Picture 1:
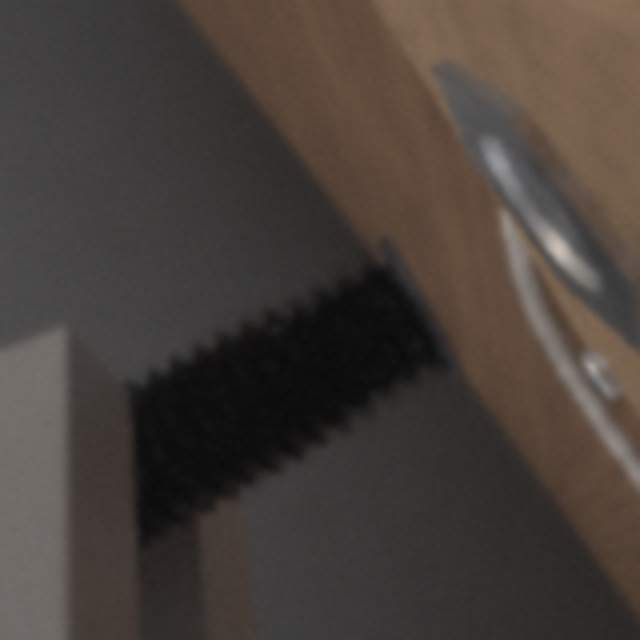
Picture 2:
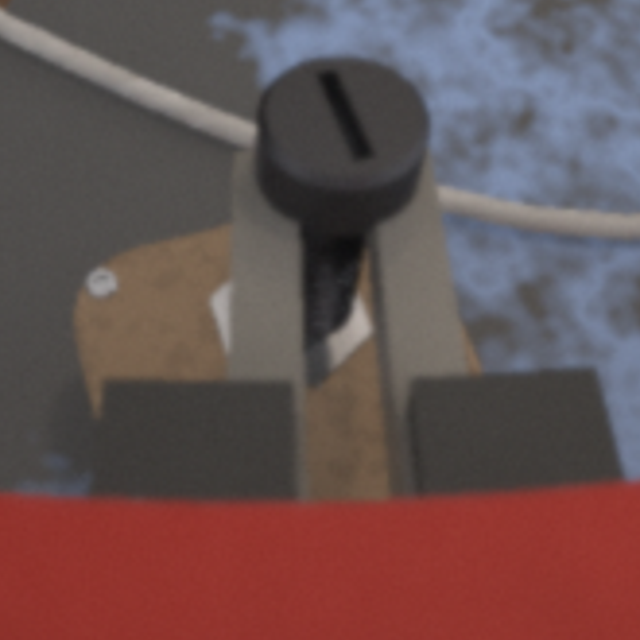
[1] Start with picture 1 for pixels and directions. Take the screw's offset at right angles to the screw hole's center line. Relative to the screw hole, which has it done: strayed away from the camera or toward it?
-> toward
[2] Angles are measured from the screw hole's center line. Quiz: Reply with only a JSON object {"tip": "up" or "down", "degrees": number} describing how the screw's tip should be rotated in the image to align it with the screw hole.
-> {"tip": "up", "degrees": 7}
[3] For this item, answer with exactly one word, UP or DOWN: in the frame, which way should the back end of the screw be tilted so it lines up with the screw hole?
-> DOWN
